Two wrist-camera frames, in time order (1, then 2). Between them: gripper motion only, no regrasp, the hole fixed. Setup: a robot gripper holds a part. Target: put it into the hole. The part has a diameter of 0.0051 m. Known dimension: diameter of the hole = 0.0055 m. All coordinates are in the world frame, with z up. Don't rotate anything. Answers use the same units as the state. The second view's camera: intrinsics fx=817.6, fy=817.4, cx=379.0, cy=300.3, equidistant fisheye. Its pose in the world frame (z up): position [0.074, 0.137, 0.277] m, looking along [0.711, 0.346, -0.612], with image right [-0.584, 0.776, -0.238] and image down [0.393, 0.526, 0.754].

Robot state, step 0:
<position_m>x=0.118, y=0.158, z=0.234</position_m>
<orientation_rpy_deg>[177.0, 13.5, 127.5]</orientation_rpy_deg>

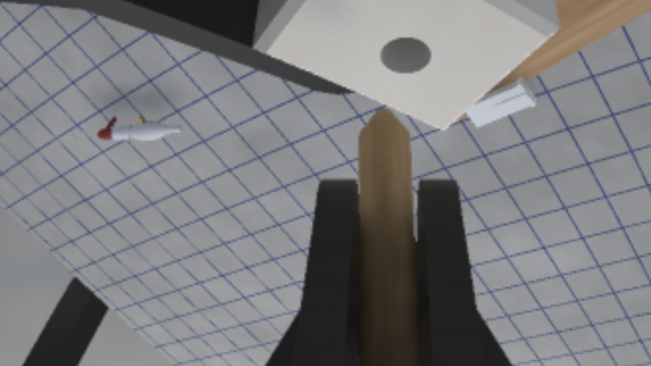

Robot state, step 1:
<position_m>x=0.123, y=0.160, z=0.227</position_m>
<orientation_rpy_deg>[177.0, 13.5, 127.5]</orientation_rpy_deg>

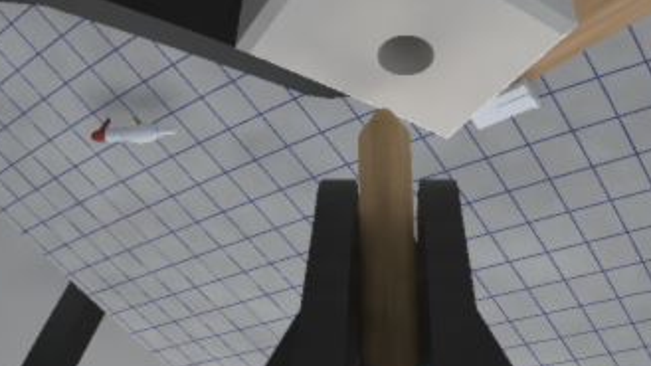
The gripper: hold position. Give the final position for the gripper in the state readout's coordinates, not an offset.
x=0.123, y=0.160, z=0.227
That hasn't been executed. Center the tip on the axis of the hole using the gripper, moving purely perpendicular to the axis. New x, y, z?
x=0.117, y=0.158, z=0.228
